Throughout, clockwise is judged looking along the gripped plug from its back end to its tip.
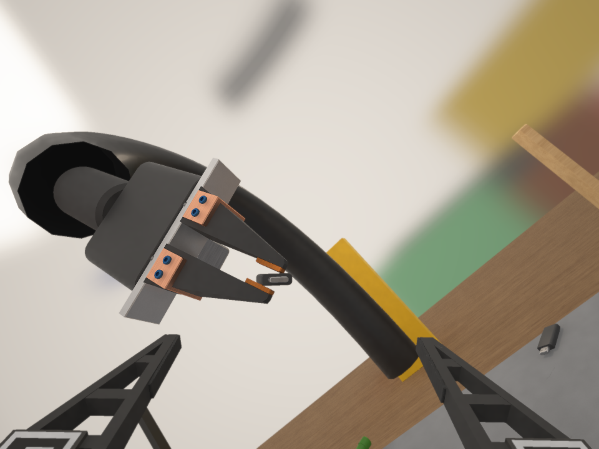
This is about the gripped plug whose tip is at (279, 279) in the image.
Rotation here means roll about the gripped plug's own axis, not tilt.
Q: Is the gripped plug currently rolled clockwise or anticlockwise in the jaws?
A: Clockwise
